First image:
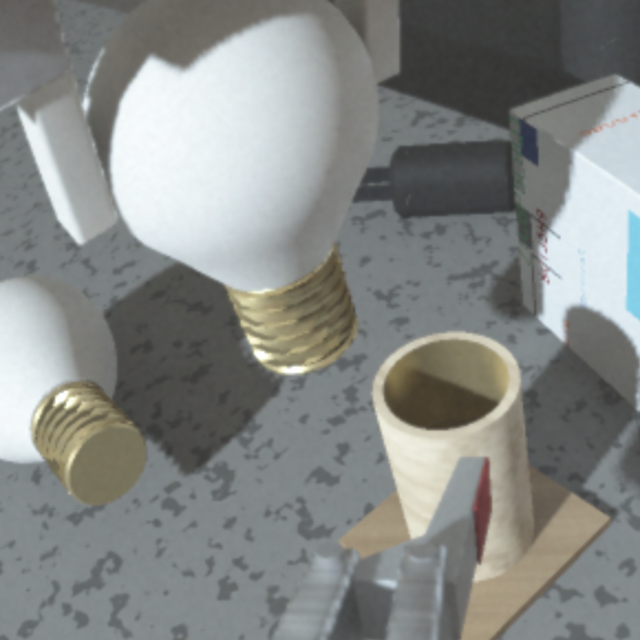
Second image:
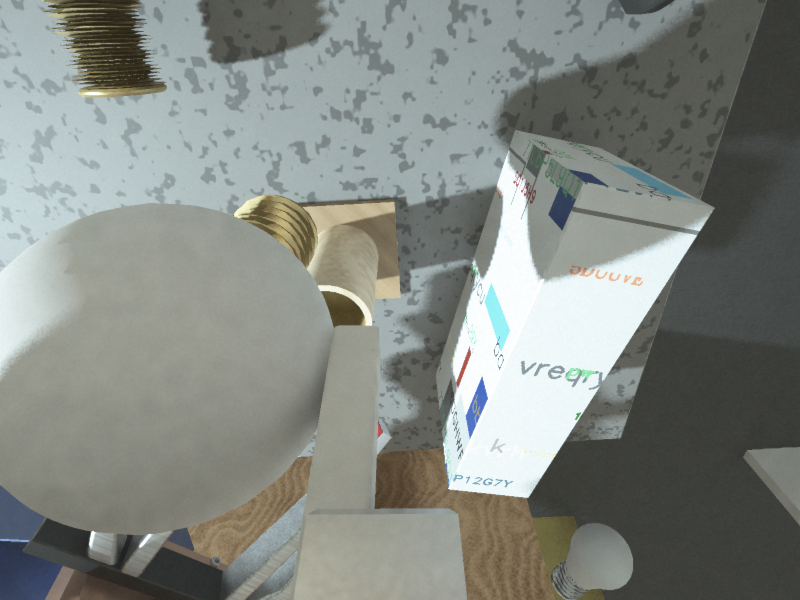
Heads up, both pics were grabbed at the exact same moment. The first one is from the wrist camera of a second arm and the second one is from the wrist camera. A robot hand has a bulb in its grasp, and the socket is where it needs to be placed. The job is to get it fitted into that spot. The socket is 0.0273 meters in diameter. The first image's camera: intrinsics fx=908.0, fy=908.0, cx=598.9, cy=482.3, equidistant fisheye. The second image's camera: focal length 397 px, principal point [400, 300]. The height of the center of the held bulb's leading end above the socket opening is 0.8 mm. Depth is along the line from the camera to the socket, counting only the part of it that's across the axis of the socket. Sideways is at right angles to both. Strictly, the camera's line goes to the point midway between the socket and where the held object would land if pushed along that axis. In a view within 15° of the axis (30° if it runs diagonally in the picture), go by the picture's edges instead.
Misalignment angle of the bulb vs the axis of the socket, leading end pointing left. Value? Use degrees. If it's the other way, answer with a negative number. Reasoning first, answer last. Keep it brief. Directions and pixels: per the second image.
Leading end at [278, 233]
50 mm back along its center line: [205, 329]
If it were straight, that would be at [218, 329]
The difference has a component of 12.2 px left
At about 5.15 px/mm, that's 12.2 / 5.15 = 2.4 mm
Its back end leans asin(2.4 / 50) = 3° that way, so its leading end points right
Final answer: -3
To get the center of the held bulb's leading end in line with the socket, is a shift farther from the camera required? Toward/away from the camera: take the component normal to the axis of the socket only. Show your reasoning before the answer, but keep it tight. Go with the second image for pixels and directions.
The second image: leading end at [278, 233], socket at [328, 322]
The first image: leading end at [306, 336], socket at [445, 382]
Let g be the gap along the axis, d the offset away from the second image's camera, and s the offset to the right in the second image
s ≈ -25.8 mm
In the second image it looks -23.8 mm out along the axis: 0.61 g + 0.79 d + 0.11 s = -23.8
In the first image it looks 16.4 mm out along the axis: 0.71 g - 0.69 d + 0.11 s = 16.4
Solving: g = 0.7 mm, d = -27.1 mm
Final answer: Yes
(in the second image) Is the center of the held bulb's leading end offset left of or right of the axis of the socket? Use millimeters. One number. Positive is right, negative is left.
-25.8
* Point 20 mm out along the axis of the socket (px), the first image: [433, 311]
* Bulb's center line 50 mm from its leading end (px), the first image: [243, 157]
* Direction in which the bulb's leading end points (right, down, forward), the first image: [0.04, 0.59, 0.81]
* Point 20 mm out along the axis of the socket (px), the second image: [319, 359]
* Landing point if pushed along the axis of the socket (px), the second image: [279, 232]
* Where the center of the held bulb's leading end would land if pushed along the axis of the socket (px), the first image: [307, 339]
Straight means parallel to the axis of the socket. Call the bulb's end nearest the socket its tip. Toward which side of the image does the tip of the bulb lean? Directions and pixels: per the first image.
Right
